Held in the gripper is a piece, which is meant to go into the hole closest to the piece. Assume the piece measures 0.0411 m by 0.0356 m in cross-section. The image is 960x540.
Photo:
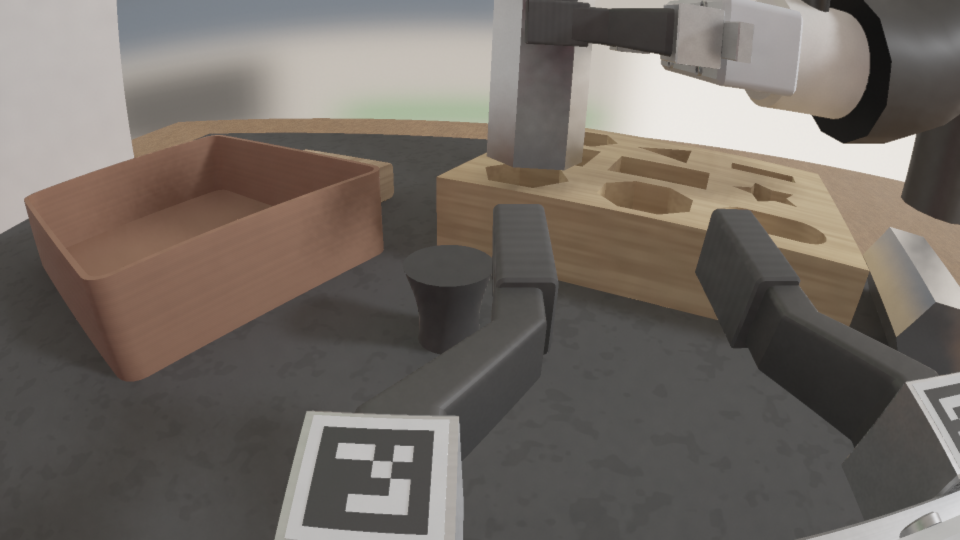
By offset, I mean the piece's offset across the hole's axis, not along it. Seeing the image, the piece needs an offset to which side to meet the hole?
The left

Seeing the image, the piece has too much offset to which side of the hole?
The right

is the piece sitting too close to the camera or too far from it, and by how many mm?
too close to the camera, 12.9 mm

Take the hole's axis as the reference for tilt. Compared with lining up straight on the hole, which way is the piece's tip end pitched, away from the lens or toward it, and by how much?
Toward the lens, 3°

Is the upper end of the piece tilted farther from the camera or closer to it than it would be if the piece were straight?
farther
